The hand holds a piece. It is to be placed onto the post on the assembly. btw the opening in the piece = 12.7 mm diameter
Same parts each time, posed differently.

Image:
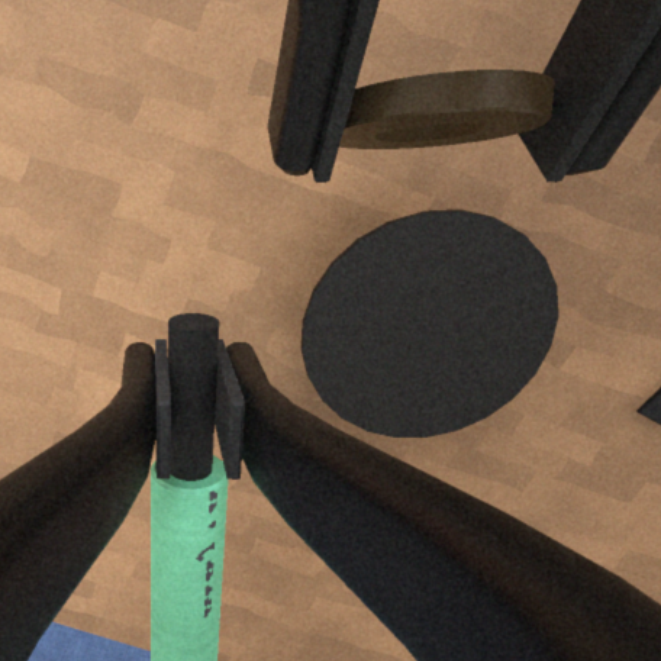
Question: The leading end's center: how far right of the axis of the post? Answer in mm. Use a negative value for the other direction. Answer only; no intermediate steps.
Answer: +28.7

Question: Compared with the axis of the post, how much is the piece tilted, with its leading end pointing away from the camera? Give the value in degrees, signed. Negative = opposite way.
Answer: -13
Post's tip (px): (193, 321)

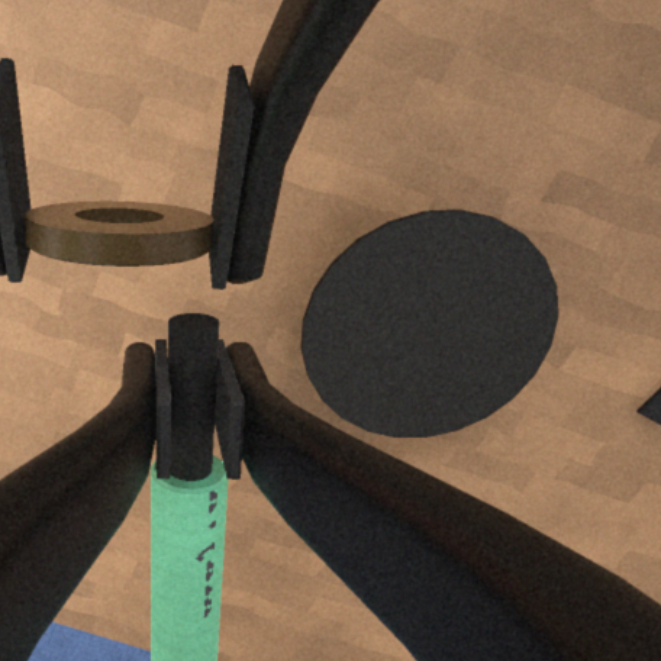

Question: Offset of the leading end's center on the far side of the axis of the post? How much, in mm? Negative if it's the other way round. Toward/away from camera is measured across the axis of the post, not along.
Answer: +0.4

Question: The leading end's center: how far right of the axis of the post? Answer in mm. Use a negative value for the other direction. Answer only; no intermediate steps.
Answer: -11.0

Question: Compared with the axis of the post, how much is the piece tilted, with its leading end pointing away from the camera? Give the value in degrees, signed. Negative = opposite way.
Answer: -1
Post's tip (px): (193, 321)

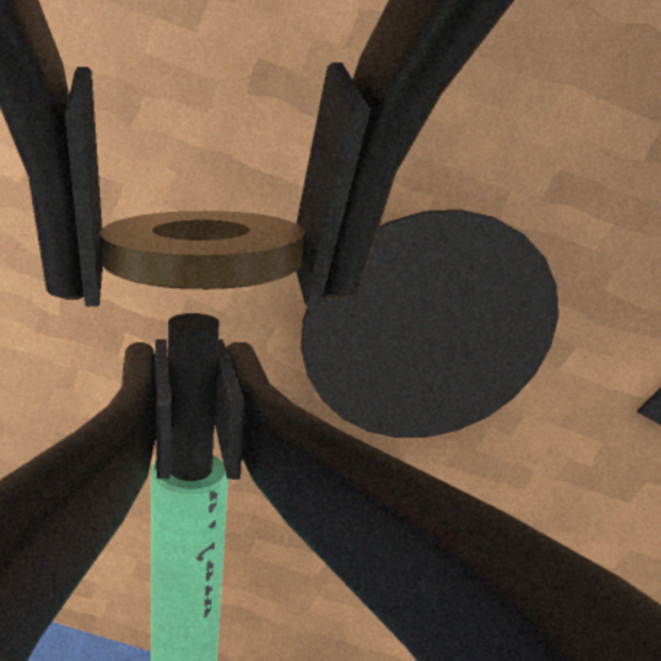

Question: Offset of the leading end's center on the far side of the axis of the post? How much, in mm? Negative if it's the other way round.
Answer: -6.1

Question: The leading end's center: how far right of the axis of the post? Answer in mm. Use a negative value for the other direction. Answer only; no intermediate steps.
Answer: +0.6

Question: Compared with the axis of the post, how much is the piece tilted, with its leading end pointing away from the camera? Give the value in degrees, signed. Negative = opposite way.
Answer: 0
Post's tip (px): (193, 321)

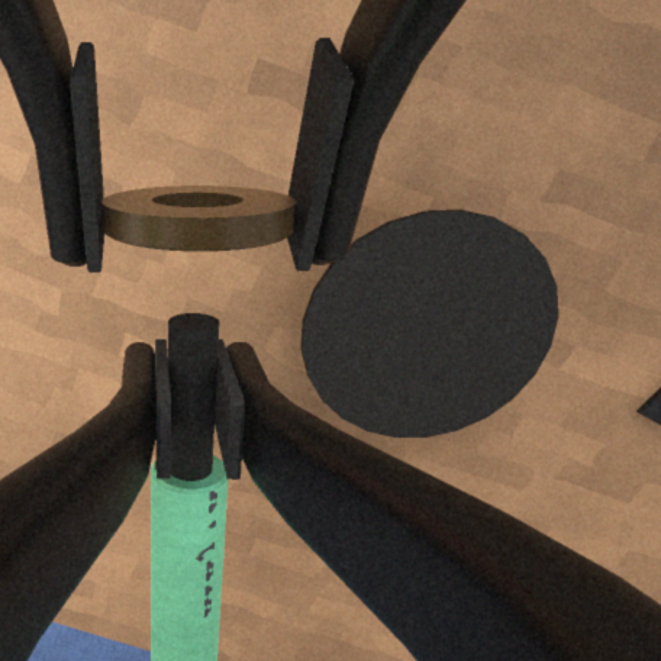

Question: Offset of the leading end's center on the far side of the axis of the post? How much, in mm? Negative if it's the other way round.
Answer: 0.0

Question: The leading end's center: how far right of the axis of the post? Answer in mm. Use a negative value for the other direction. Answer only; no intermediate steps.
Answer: 0.0

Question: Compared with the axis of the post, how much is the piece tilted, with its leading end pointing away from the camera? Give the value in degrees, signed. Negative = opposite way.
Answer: 0
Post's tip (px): (193, 321)

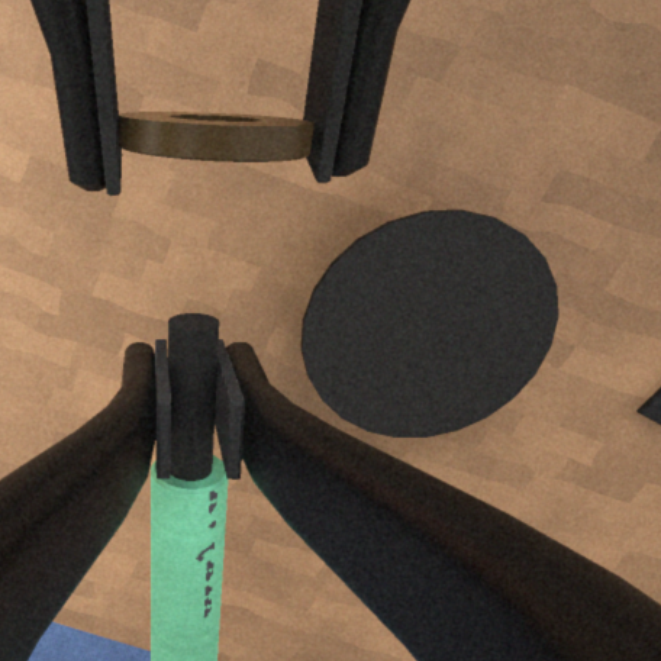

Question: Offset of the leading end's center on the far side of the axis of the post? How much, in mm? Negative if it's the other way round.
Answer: +4.0

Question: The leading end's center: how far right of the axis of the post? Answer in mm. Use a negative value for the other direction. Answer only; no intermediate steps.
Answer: +1.9

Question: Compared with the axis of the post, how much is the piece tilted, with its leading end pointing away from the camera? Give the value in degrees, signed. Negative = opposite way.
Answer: +1
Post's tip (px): (193, 321)

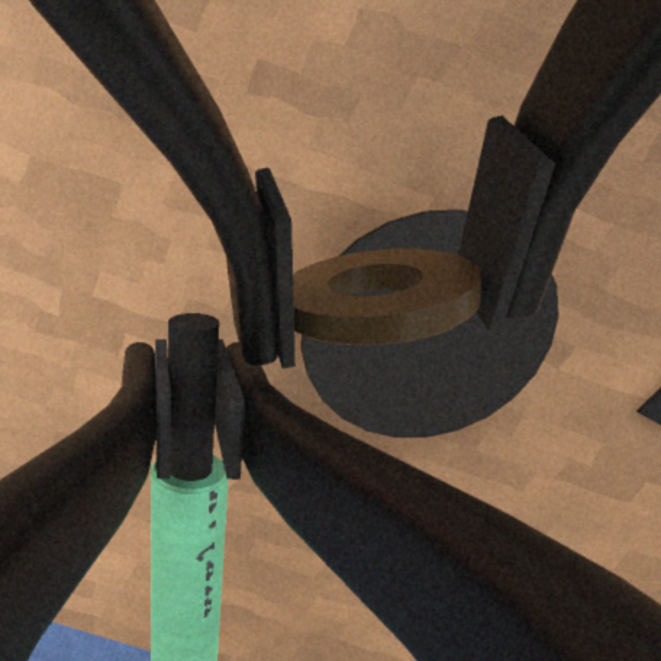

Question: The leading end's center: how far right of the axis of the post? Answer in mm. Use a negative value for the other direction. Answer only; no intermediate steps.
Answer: +25.8

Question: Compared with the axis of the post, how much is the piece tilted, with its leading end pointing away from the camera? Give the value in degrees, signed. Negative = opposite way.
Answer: +4
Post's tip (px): (193, 321)
